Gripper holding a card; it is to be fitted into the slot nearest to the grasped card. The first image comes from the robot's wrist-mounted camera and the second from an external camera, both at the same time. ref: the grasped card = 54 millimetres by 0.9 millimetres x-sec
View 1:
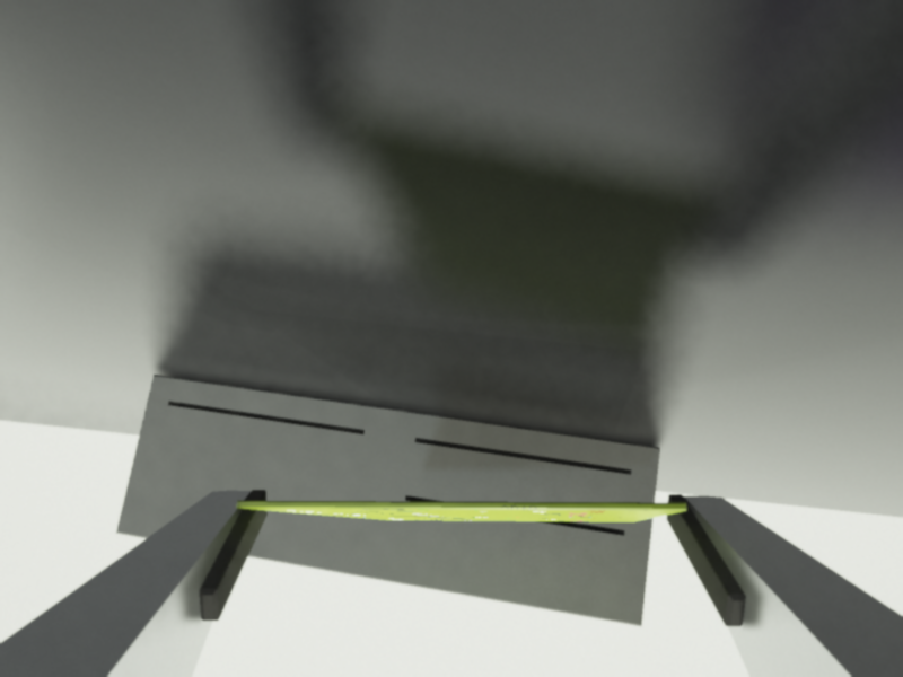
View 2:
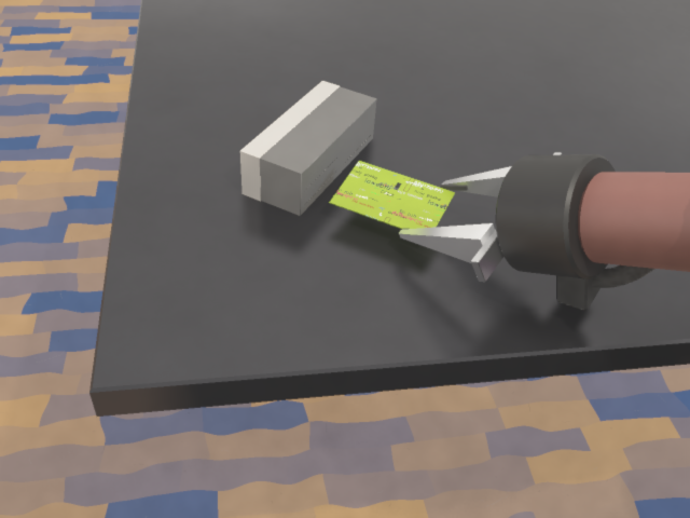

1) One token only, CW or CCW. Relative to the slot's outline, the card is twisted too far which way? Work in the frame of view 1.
CCW

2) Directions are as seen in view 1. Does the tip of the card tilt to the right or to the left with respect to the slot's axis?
right

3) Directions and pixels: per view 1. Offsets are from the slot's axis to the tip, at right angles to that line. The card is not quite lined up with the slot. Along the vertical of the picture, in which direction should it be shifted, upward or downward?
Upward
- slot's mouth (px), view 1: (512, 515)
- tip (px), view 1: (508, 518)
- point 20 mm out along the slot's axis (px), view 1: (508, 513)
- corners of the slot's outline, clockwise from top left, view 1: (409, 495), (620, 529), (620, 535), (408, 501)
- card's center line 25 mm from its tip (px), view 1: (498, 516)
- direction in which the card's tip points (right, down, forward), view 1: [0.15, 0.23, 0.96]
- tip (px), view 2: (344, 181)
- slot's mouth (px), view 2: (321, 173)
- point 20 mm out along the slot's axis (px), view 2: (342, 181)
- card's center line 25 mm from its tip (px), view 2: (372, 190)
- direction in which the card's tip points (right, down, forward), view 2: [-0.89, -0.34, 0.29]
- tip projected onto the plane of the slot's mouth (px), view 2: (321, 172)
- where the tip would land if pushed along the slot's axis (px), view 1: (512, 520)
